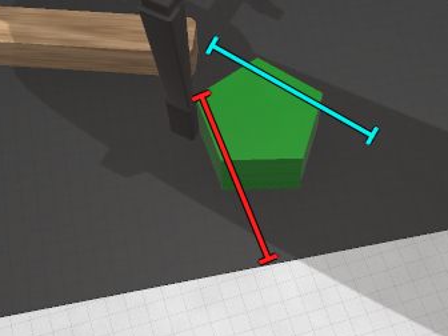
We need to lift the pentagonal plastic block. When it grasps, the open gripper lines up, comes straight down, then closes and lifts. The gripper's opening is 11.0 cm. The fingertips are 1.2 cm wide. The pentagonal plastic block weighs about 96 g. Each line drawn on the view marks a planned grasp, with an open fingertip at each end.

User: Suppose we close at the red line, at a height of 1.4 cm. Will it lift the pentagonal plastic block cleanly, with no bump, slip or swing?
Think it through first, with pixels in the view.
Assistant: Open fingertips: [201, 95] and [268, 259]
Way in: clear.
The fingers overlap it by 1.9 cm from their tips.
Width at the pads: 4.8 cm
Once gripped, the pads press on it about 20° from head-on.
Weight: about 96 g
Center of mass: [259, 128], 2.3 cm horizontally from the middle of where it's gripped
The pads can hold that.
Answer: Yes
